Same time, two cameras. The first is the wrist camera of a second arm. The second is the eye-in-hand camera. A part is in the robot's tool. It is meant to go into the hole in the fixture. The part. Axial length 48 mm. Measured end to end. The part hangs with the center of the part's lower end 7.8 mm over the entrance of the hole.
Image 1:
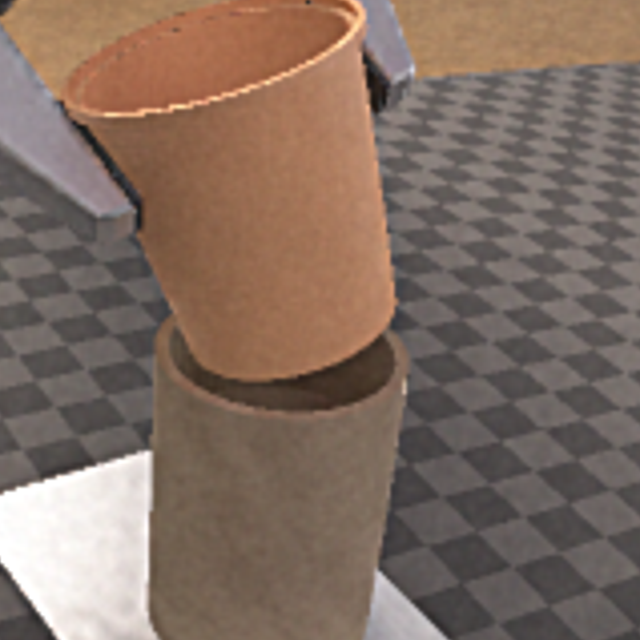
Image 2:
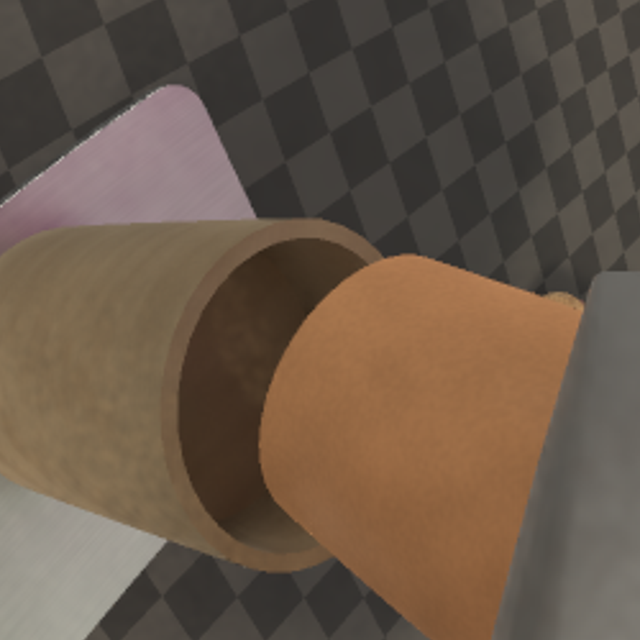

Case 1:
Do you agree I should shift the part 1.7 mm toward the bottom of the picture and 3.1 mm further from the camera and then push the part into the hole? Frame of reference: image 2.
No. That move goes the wrong way. Tilt the part's rear end 17° toward the top of the picture and 6° nearer to the camera, pivoting on its leading end. Shift the part 1.7 mm toward the bottom of the picture and 3.1 mm nearer to the camera. Then push it straight in.
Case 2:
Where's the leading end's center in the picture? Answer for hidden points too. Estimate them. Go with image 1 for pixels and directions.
(292, 319)
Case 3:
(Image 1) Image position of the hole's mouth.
(282, 349)
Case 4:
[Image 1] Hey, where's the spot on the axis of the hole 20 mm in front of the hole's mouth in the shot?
(291, 242)
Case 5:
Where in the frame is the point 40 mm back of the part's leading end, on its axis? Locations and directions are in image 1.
(225, 95)
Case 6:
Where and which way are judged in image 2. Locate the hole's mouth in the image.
(305, 397)
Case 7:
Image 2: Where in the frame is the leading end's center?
(371, 392)
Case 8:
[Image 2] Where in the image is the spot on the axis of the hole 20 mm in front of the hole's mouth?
(429, 417)
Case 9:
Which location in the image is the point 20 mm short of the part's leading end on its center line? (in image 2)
(500, 468)
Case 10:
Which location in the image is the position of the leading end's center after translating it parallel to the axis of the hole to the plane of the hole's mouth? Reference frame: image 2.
(325, 386)
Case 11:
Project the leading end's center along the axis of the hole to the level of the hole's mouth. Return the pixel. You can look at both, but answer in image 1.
(288, 360)
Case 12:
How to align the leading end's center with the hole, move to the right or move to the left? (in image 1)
left
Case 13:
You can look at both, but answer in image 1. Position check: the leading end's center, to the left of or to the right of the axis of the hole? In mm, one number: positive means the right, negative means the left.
+1.2
